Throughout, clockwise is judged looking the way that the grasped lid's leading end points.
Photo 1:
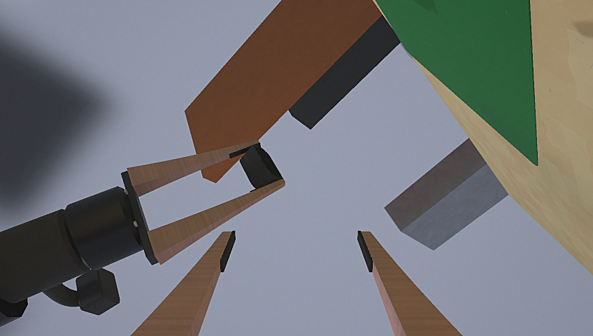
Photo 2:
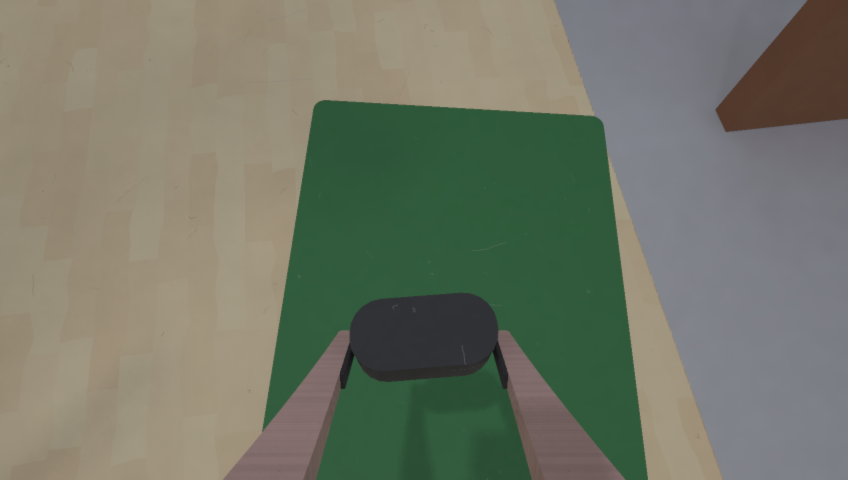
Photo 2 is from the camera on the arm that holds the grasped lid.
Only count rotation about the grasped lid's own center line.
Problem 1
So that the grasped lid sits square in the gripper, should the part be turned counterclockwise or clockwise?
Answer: Clockwise

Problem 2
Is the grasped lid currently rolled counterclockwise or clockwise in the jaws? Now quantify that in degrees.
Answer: 4.6° counterclockwise
